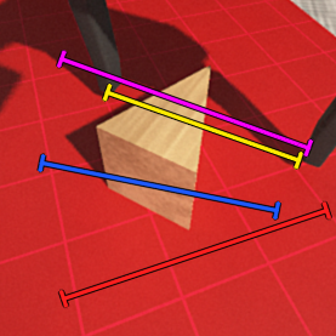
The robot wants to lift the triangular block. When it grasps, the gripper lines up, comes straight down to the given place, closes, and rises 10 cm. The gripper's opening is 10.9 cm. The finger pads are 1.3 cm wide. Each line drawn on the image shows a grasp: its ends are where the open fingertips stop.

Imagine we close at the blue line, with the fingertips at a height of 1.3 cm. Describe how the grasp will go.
It's held firmly, and lifts cleanly.
